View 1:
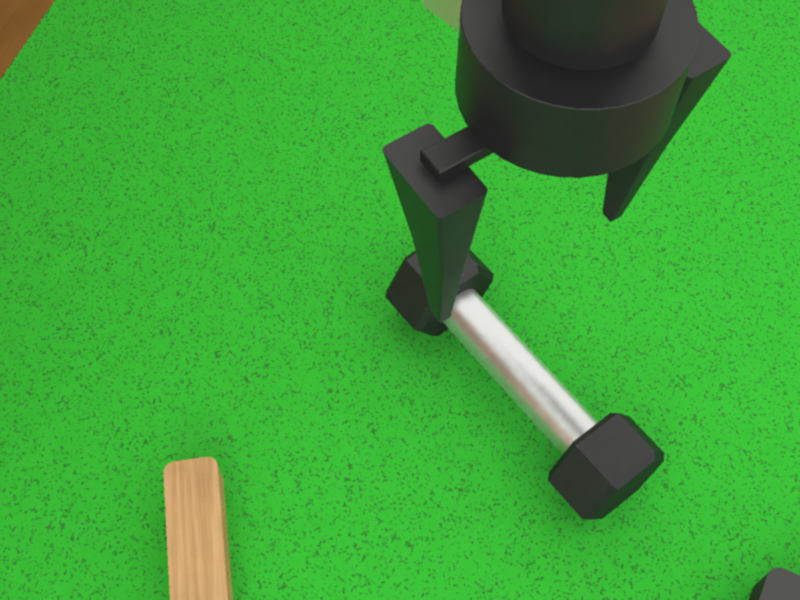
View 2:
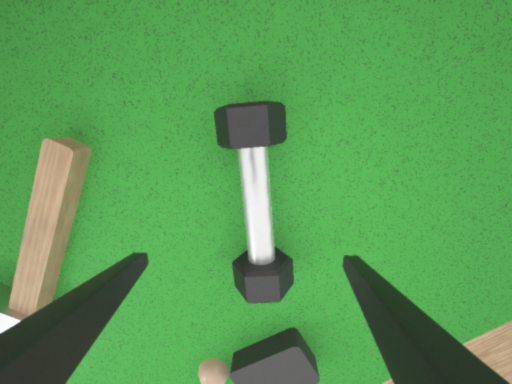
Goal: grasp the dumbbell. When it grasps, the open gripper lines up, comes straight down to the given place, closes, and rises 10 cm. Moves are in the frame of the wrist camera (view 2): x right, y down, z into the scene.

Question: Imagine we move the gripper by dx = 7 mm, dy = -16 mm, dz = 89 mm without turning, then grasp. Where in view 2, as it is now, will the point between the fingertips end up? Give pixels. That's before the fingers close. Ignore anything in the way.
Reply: (258, 209)

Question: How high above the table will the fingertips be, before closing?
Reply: 33 mm

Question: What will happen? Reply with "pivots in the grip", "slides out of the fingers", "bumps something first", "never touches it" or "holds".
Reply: slides out of the fingers

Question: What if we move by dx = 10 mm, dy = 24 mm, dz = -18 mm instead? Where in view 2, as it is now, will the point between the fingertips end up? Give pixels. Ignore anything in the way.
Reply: (268, 336)

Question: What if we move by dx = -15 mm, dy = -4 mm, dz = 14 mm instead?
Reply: (216, 243)

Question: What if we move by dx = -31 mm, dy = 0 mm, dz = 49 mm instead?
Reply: (200, 238)

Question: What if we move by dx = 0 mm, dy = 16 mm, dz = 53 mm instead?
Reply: (247, 261)
